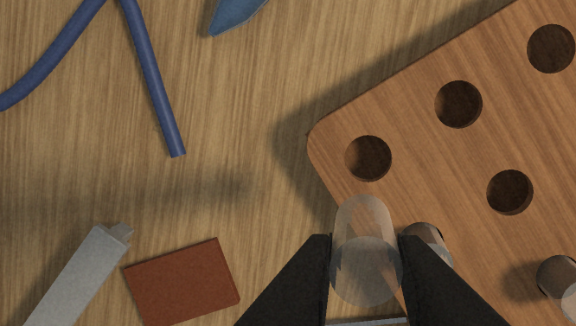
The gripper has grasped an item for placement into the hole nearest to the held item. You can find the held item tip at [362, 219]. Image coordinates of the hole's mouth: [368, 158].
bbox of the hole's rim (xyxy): [344, 135, 391, 182]
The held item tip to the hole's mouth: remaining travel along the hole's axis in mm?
Unclear when looking along the axis: probably 41 to 62 mm. A look from the side would settle it.
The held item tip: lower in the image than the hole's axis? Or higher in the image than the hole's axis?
lower
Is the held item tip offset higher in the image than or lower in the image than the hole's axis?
lower
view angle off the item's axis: 16°
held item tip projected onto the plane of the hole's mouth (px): [361, 189]
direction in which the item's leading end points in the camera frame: [0.00, -0.12, 0.99]
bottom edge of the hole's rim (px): [368, 182]
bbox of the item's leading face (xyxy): [338, 195, 387, 243]
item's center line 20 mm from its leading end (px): [364, 239]
